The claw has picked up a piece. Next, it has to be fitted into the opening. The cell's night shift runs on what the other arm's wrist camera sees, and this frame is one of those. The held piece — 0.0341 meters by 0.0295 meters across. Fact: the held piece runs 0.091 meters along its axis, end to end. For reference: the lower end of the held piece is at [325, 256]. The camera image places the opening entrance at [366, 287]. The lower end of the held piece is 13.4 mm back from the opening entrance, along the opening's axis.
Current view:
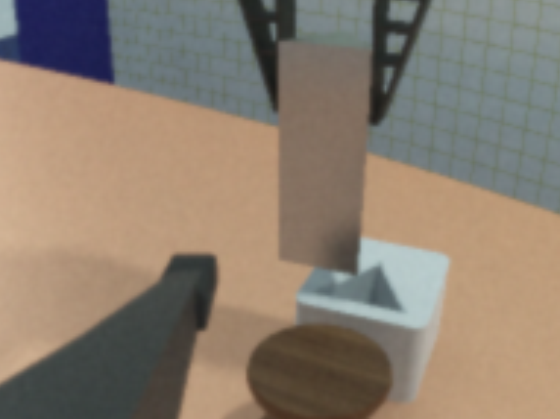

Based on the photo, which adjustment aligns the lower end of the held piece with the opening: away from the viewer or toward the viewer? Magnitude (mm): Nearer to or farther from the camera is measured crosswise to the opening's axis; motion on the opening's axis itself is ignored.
Can't tell exactly from this view: probably between 5.0 mm toward and 5.0 mm away. I'd look again from closer, or from another side.
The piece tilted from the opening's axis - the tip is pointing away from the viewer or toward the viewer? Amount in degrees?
0°
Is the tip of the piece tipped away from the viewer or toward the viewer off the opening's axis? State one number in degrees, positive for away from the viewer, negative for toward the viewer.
0
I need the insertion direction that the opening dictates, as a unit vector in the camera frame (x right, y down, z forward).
[0.01, 0.84, 0.54]
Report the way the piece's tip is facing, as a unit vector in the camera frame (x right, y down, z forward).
[0.01, 0.84, 0.54]
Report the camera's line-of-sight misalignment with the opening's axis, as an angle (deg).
57
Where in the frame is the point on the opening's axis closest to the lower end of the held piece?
[368, 260]
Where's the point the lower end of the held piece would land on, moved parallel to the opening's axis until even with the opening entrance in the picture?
[324, 283]
